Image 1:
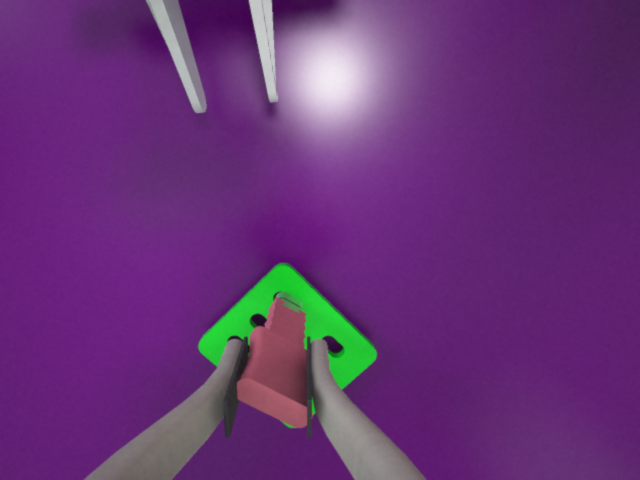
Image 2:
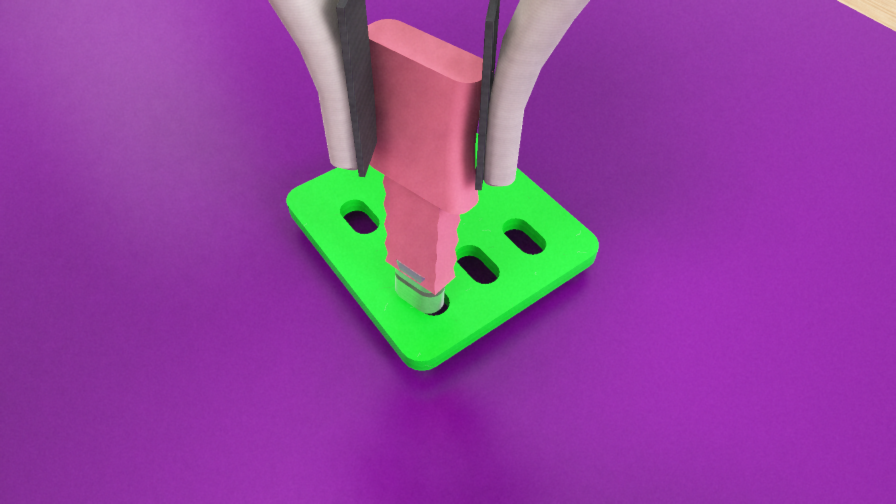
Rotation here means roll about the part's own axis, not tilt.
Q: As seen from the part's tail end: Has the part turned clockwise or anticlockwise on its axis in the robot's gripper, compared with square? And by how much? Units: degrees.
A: Clockwise, 31°
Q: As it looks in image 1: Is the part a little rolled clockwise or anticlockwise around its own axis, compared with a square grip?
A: Clockwise
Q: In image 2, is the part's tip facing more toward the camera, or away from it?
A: Away
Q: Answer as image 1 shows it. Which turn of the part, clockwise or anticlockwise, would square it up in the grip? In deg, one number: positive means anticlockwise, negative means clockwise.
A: 31
